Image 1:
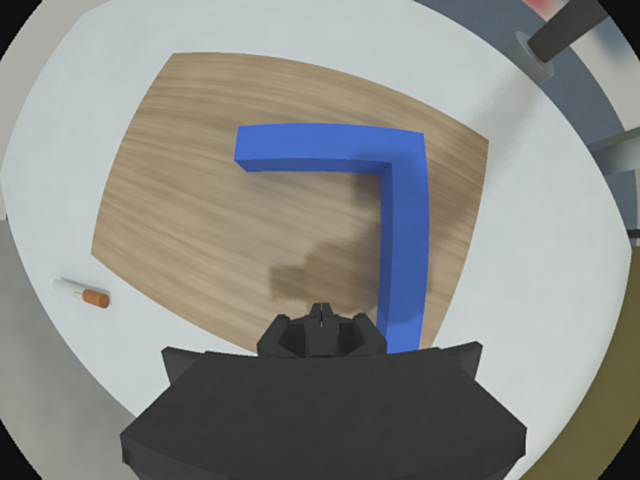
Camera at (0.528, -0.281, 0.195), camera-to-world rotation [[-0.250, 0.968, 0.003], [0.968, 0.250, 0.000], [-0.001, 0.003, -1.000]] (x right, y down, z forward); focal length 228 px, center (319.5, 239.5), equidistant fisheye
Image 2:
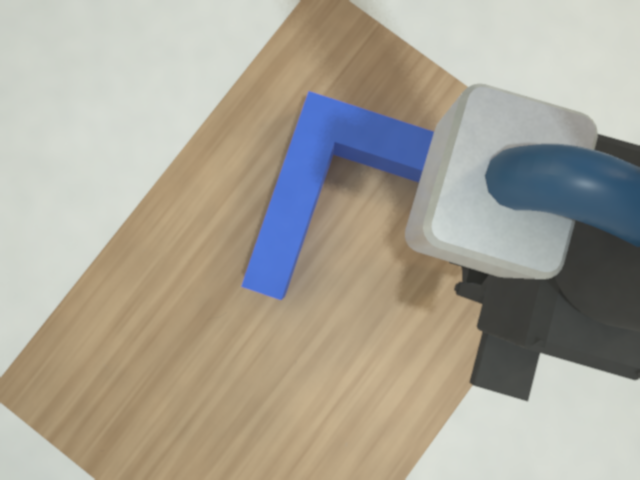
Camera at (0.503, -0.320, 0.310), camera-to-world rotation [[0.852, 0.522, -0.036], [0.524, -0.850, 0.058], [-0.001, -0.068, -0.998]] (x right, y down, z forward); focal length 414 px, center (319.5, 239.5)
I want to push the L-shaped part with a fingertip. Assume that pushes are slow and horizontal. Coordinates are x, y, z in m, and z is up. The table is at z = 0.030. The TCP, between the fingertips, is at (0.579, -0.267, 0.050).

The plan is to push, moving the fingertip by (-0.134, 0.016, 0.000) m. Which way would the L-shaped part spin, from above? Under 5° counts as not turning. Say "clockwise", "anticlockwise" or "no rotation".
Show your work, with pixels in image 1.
The push goes from (321, 318) to (391, 136).
In image 1, it goes mostly up.
The center of mass is at (368, 202).
The push's line passes through the center of mass.
Pushing up, through the center of mass, slides it with almost no turn.
Answer: no rotation
